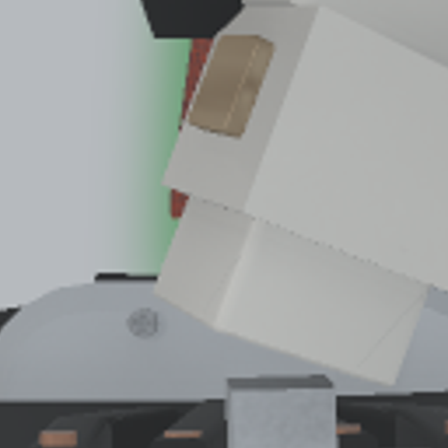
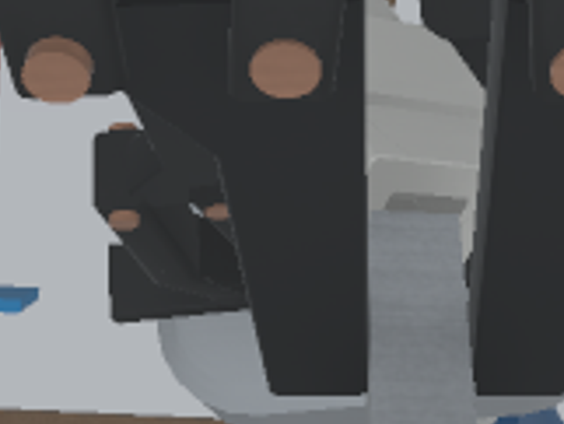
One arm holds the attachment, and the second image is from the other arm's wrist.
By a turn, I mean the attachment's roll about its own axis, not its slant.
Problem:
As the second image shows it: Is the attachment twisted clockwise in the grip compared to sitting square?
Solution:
yes
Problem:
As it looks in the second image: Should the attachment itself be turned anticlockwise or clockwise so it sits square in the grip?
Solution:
anticlockwise
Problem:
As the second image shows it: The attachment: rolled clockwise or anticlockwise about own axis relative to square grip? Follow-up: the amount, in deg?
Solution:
31.7 degrees clockwise
